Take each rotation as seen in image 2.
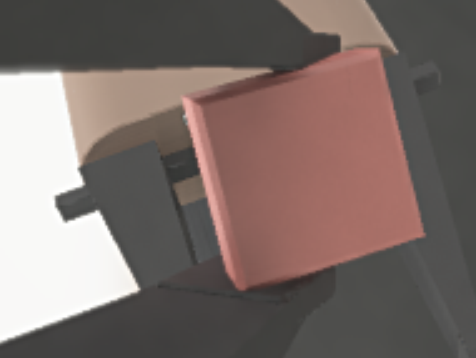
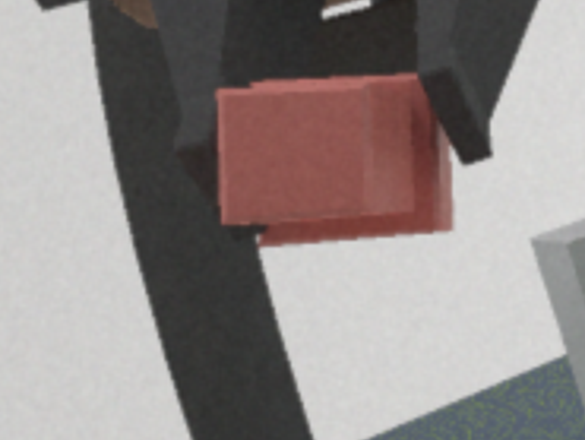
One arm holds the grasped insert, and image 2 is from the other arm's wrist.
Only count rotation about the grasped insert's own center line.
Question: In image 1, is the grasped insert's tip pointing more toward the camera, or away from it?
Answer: away
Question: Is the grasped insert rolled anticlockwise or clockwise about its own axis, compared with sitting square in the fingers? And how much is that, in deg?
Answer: clockwise, 15.8 degrees
